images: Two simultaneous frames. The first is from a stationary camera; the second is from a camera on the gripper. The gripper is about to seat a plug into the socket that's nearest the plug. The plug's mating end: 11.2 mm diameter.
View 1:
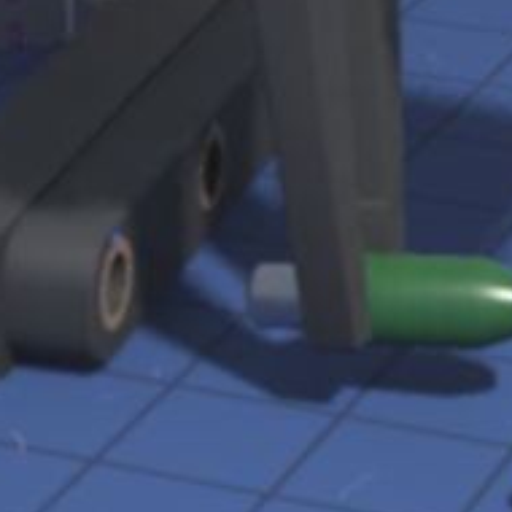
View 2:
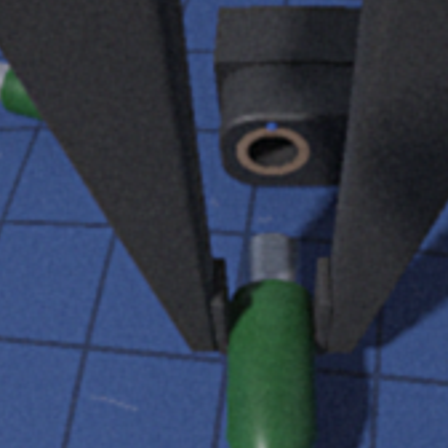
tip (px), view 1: (252, 295)
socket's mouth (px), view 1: (116, 283)
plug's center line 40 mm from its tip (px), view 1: (474, 303)
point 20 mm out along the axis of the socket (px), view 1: (224, 297)
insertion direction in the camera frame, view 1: [-0.96, -0.10, 0.26]
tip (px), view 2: (272, 243)
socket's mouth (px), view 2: (272, 152)
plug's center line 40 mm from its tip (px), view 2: (272, 431)
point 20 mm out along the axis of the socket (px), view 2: (272, 225)
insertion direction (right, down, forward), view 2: [0.01, -0.93, 0.36]
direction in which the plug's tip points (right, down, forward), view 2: [0.00, -0.90, 0.44]
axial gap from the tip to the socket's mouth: 25 mm
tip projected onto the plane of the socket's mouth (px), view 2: (272, 149)
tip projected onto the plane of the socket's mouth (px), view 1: (116, 279)
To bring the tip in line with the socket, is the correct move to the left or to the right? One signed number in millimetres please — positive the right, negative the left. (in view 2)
0
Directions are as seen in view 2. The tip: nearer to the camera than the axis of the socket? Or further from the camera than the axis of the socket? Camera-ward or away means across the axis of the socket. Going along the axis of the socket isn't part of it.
nearer
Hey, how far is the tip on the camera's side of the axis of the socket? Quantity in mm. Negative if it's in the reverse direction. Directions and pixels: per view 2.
+1
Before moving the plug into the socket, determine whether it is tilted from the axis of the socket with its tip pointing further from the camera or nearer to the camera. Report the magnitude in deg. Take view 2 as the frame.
further, 5 deg
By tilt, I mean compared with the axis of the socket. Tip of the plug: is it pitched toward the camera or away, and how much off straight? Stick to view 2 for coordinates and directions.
Away, 5°
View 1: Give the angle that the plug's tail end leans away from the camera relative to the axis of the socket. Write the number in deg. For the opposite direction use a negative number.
-2
